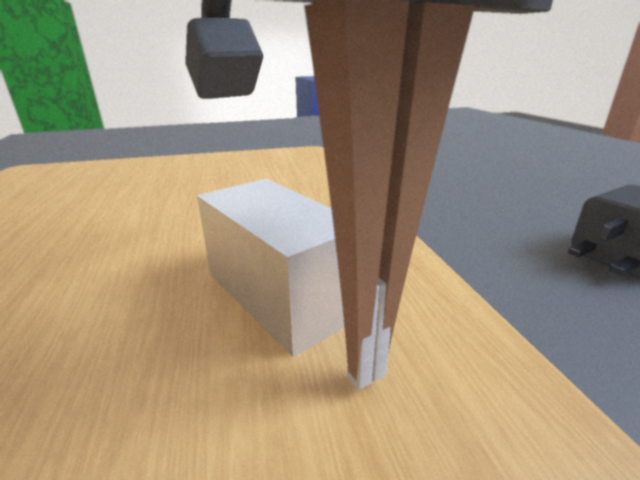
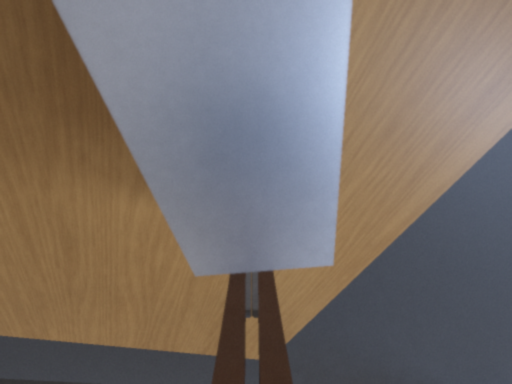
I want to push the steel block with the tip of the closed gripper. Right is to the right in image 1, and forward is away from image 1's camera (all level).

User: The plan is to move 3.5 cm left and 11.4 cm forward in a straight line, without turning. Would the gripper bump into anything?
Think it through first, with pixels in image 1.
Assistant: Path of the gripper's tip: (366, 376) to (293, 238)
Height above the table: 0.5 cm to 0.5 cm
After 2.5 cm, a finger hits the steel block at (317, 245).
Answer: Yes.
